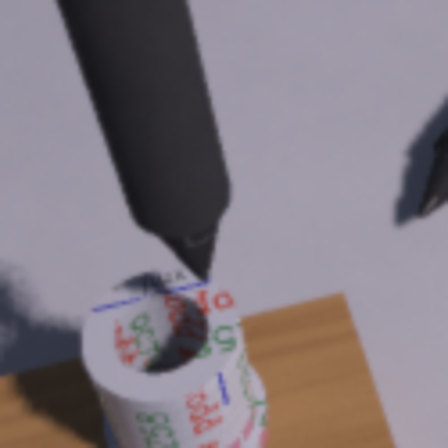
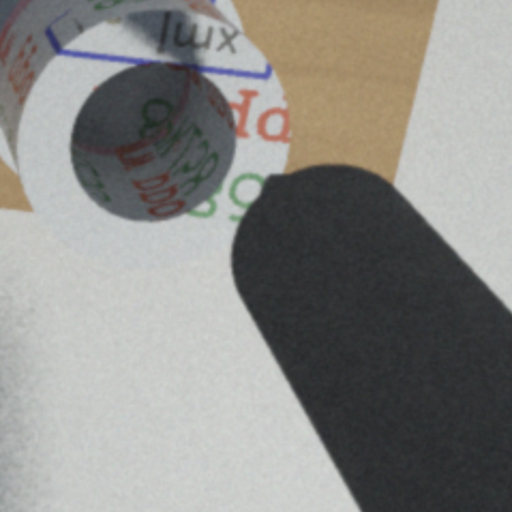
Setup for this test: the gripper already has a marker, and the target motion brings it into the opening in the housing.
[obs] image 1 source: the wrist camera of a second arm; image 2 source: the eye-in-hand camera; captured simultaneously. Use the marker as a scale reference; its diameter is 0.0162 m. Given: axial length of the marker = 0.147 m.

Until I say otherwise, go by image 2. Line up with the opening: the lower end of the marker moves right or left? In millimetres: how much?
left, 9 mm
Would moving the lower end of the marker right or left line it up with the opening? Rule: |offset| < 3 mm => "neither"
left
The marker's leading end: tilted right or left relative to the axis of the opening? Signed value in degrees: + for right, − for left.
+2
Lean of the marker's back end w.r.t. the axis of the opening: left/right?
left
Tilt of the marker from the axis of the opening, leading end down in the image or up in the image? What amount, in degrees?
down, 1°
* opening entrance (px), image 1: (160, 332)
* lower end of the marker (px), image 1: (203, 278)
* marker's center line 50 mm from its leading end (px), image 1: (139, 58)
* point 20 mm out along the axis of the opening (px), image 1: (139, 263)
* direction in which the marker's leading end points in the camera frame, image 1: [0.08, 0.63, 0.78]
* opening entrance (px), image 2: (153, 143)
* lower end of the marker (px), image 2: (272, 181)
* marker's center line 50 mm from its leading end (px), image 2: (422, 387)
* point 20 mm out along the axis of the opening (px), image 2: (192, 205)
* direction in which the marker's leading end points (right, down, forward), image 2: [0.03, -0.34, 0.94]
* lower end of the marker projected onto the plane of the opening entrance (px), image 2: (245, 147)
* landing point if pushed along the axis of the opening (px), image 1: (212, 316)
